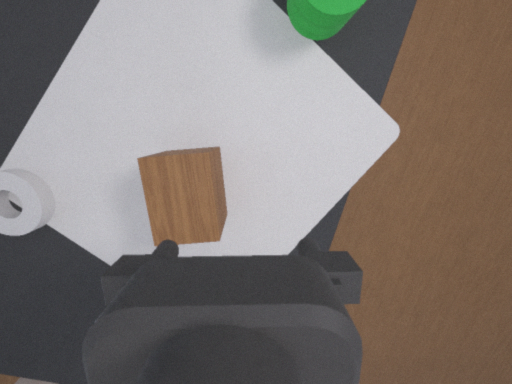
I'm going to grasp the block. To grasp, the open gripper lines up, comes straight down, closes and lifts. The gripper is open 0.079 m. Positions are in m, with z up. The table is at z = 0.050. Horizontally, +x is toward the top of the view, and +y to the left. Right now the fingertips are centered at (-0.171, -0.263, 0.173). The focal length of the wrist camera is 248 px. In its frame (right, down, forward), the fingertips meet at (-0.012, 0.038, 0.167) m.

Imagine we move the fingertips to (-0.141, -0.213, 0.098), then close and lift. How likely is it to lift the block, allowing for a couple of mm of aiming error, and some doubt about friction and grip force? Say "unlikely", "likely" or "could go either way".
likely
